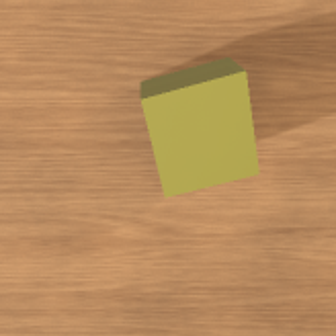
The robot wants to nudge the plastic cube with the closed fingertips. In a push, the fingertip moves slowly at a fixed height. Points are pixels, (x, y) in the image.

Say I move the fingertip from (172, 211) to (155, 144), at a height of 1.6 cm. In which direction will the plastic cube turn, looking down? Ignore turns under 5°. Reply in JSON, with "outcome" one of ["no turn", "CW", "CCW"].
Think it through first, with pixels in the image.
In the image, it goes mostly up.
The center of mass is at (197, 126).
The push's line passes left of the center of mass.
Pushing up, left of the center of mass, turns it clockwise.
Answer: {"outcome": "CW"}
